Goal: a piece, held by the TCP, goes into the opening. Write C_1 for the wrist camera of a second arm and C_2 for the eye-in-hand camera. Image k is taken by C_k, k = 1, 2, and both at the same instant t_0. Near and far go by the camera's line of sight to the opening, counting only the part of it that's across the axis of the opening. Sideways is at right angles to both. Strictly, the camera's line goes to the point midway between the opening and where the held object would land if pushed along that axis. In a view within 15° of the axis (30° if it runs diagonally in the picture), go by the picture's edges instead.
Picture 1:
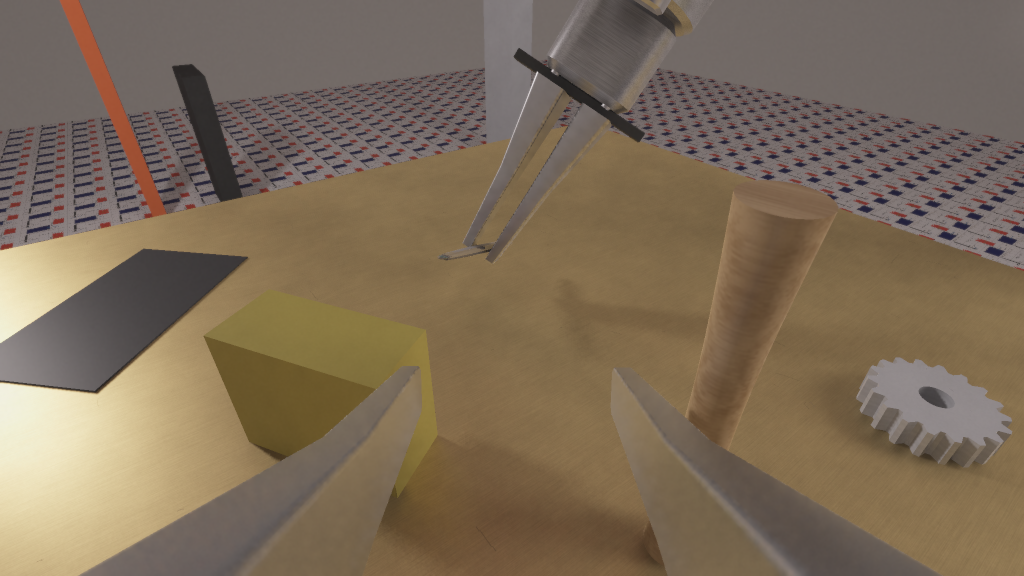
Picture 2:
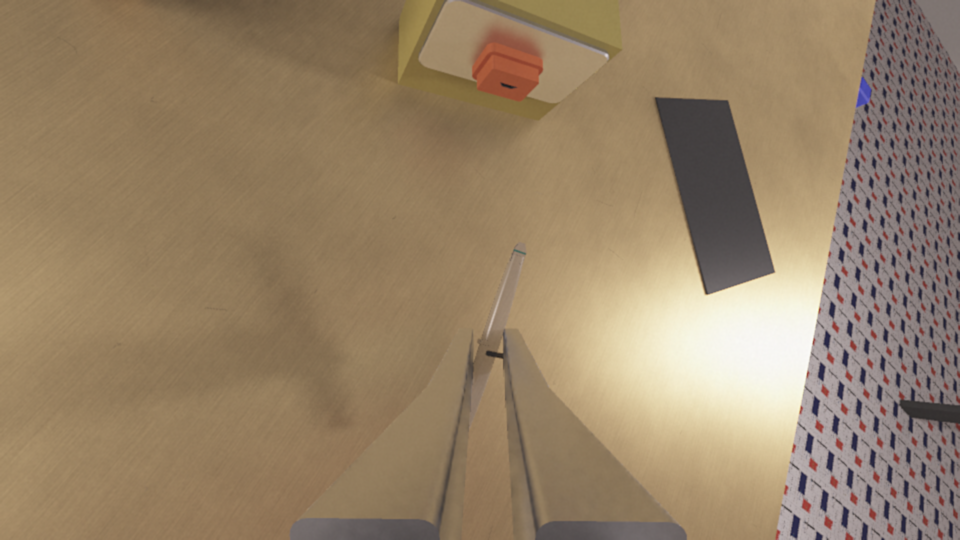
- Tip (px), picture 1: [439, 258]
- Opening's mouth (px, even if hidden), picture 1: [372, 338]
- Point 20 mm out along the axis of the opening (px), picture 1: [395, 314]
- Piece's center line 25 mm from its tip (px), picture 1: [465, 252]
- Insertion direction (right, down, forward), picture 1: [-0.36, 0.52, -0.78]
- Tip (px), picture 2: [521, 242]
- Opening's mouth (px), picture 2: [507, 86]
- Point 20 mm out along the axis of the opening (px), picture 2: [508, 129]
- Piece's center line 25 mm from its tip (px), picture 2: [502, 304]
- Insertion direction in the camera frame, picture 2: [-0.02, -0.99, 0.17]
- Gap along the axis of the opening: 69 mm
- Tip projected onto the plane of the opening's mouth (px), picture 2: [516, 80]
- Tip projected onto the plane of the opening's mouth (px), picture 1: [368, 328]
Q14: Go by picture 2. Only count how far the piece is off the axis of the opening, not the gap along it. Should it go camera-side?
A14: No.
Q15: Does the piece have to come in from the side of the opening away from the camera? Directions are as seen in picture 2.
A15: No
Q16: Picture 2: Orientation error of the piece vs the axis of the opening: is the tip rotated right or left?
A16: Right
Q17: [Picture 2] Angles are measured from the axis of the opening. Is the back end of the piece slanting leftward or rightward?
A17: It slants leftward.
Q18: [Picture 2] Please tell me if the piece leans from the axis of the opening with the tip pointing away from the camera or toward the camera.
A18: Toward
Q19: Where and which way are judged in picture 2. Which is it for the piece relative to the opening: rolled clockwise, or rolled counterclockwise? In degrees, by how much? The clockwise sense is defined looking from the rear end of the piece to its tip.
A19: Unclear from this view: probably between 23° clockwise and 5° counterclockwise. A closer look or another angle would help.
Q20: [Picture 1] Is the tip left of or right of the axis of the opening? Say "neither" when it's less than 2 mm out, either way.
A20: Left
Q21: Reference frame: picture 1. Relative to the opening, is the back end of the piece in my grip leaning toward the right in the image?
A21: Yes
